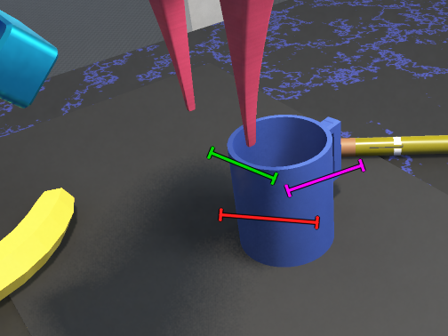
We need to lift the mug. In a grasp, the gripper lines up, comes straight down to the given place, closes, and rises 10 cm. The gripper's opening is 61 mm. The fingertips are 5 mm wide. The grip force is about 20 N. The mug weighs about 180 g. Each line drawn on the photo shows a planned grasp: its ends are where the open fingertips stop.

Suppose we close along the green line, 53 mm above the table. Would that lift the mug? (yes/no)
yes
